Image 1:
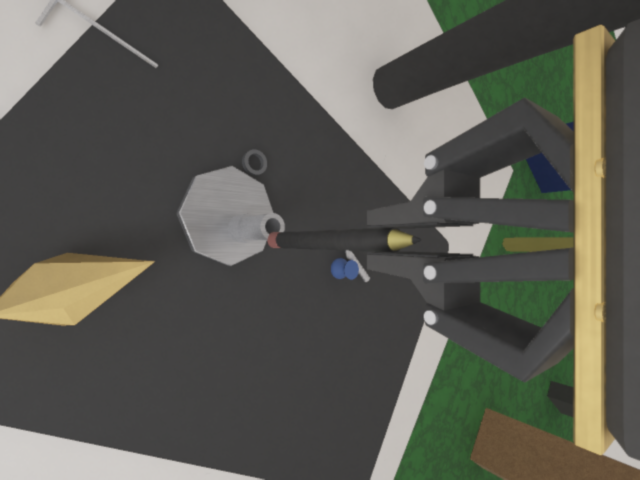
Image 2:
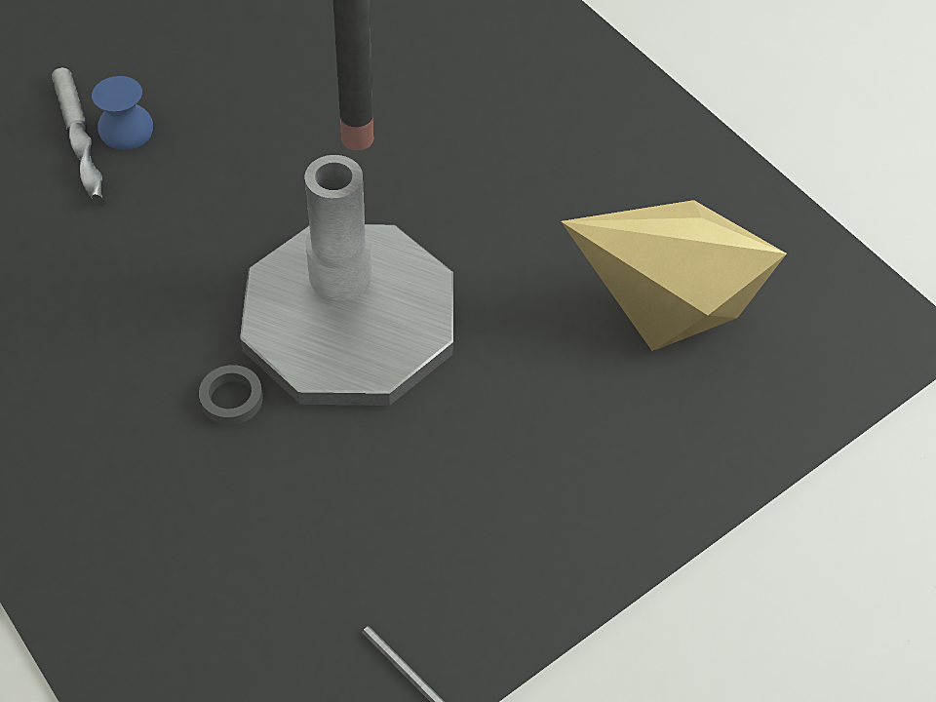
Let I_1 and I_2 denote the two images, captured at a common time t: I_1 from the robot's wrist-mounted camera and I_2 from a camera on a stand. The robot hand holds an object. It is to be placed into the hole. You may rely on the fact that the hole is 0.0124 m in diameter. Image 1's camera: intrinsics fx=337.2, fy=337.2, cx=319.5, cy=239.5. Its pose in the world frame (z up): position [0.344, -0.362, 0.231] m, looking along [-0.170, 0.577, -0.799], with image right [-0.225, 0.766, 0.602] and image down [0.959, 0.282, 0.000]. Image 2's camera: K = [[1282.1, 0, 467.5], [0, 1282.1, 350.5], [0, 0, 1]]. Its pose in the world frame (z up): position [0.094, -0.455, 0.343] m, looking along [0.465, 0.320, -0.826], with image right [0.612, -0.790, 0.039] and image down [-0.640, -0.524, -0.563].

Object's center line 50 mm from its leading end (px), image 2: [352, 23]
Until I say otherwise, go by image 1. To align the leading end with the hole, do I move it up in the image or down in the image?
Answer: Up
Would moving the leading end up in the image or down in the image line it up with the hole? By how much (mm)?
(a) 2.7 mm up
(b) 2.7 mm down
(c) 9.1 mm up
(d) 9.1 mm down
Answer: c
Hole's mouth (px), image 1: [272, 226]
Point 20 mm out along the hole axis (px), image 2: [330, 134]
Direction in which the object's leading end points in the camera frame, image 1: [-0.60, 0.00, 0.80]
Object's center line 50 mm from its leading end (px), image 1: [318, 239]
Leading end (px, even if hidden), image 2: [357, 140]
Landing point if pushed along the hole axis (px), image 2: [358, 161]
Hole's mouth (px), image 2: [333, 176]
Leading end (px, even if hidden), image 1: [273, 239]
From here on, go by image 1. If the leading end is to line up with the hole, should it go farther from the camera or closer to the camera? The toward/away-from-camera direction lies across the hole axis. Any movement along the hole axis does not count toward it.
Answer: Farther
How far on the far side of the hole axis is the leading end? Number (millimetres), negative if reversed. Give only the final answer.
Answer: -5.2
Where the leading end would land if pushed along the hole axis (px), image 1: [266, 239]
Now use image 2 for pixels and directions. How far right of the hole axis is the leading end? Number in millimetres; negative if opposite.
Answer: 8.6
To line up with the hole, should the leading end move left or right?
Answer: Left
